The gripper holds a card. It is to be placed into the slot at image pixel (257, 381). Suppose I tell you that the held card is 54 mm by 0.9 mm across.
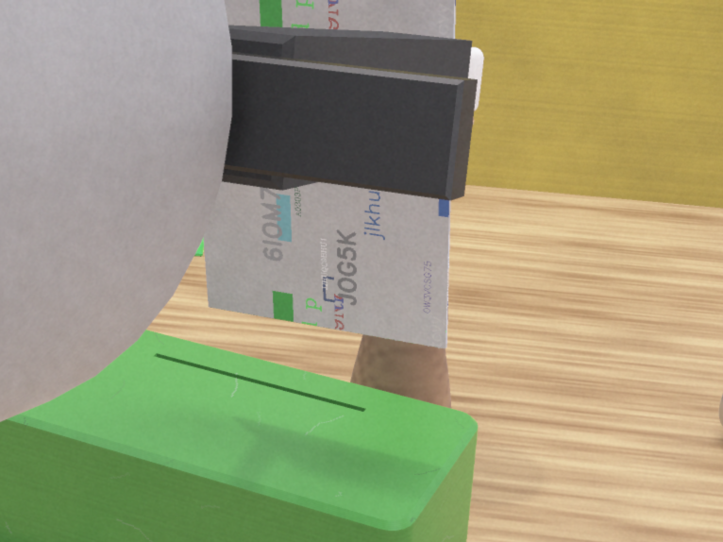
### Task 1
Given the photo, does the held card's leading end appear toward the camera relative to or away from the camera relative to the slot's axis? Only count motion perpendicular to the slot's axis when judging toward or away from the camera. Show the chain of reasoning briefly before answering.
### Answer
Bottom at (324, 327), slot at (257, 381)
Gap along the axis ≈ 26.2 mm
Pushed straight in, it lands at (320, 431)
Its miss has a component of 48.2 px toward the camera
Scale that way ≈ 2.32 px/mm
Offset = 48.2 / 2.32 = 20.8 mm
Answer: Toward
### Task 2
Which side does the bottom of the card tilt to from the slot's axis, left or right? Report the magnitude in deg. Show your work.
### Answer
Bottom at (324, 327)
50 mm back along its center line: (318, 101)
If it were straight, that would be at (332, 100)
The difference has a component of 13.7 px left
At about 5.16 px/mm, that's 13.7 / 5.16 = 2.7 mm
Its top leans asin(2.7 / 50) = 3° that way, so its bottom points right
Answer: Right, 3 degrees
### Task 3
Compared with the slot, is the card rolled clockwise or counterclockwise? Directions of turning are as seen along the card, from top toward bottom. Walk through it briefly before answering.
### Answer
Across its bottom, its midline runs from (215, 307) to (439, 347)
Matched to the slot, that would run from (217, 305) to (437, 350)
So it's rolled about 3° counterclockwise
Answer: Counterclockwise
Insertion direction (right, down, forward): [-0.04, 0.87, 0.50]
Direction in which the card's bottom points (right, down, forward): [0.01, 0.86, 0.51]
